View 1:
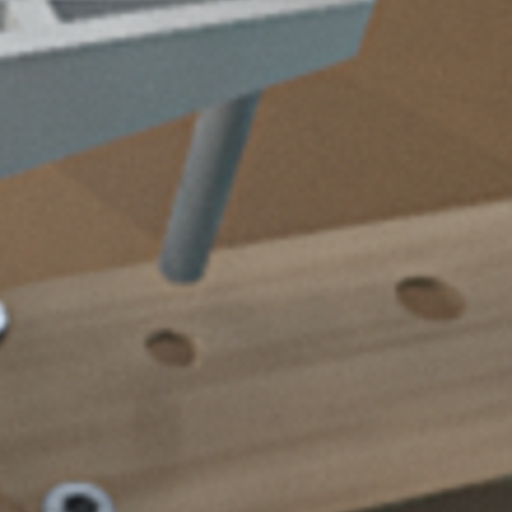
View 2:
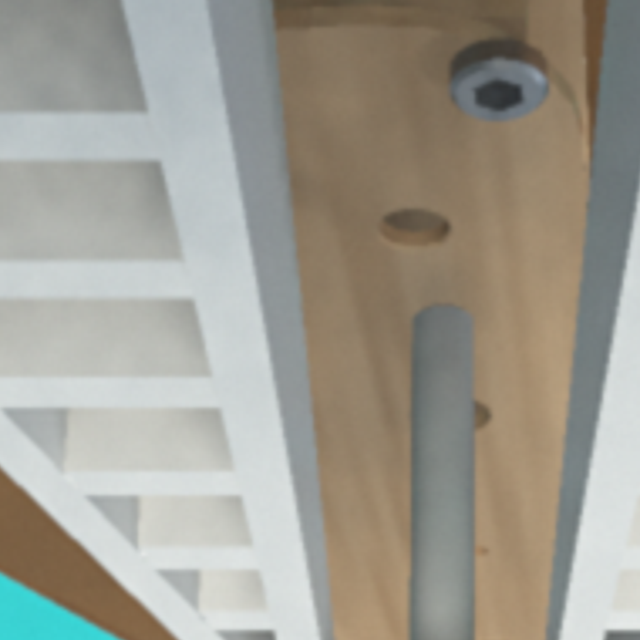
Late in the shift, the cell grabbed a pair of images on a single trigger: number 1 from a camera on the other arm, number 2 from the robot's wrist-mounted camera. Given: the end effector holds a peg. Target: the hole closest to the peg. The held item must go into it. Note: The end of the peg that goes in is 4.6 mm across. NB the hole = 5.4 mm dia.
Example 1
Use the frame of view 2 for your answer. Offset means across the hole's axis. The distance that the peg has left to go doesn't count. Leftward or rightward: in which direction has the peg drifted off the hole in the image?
Rightward
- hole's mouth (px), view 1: [173, 347]
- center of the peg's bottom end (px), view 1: [179, 273]
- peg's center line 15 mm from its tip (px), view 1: [220, 135]
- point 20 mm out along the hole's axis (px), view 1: [227, 176]
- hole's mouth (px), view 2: [414, 230]
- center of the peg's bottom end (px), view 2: [442, 316]
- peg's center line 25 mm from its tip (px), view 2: [442, 627]
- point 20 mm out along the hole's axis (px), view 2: [412, 468]
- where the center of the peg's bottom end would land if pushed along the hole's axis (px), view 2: [443, 226]
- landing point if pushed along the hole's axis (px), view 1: [161, 333]
